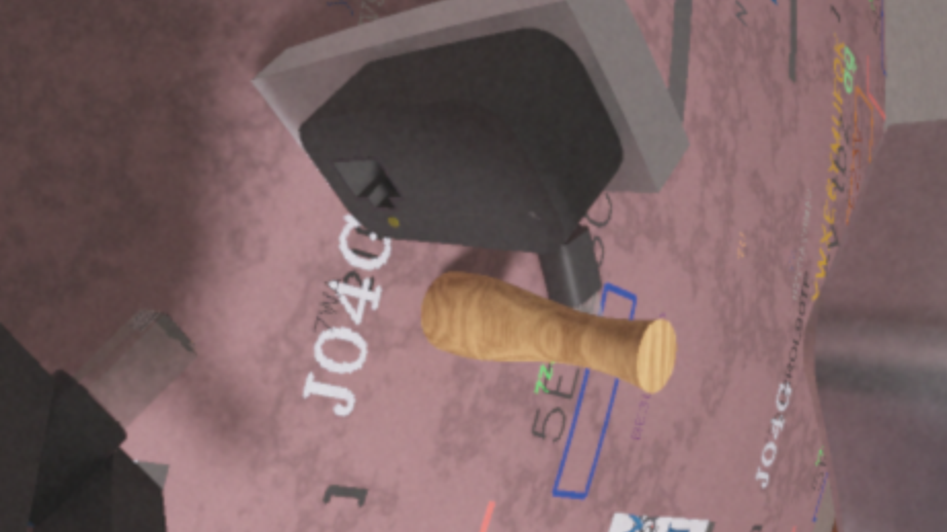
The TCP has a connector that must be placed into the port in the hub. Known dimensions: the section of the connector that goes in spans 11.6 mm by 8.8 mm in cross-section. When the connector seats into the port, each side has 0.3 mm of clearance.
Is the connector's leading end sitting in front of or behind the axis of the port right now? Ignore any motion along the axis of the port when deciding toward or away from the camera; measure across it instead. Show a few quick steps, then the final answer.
Tip at (168, 326), port at (366, 179)
Gap along the axis ≈ 39.4 mm
Pushed straight in, it lands at (345, 151)
Its miss has a component of 4.5 px toward the viewer
Scale that way ≈ 2.92 px/mm
Offset = 4.5 / 2.92 = 1.5 mm
Final answer: in front
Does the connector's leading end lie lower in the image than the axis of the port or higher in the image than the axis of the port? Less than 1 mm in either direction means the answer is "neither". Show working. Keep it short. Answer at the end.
Tip at (168, 326), port at (366, 179)
Gap along the axis ≈ 39.4 mm
Pushed straight in, it lands at (345, 151)
Its miss has a component of 34.6 px toward the top of the picture
Scale that way ≈ 6.42 px/mm
Offset = 34.6 / 6.42 = 5.4 mm
Final answer: higher
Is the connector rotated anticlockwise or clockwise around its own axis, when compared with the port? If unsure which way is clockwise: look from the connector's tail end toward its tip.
anticlockwise
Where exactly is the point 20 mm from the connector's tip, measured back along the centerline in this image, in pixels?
(68, 425)
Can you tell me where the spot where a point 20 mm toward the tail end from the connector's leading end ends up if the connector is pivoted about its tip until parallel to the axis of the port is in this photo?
(68, 425)
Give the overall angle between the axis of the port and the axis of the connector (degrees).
0°
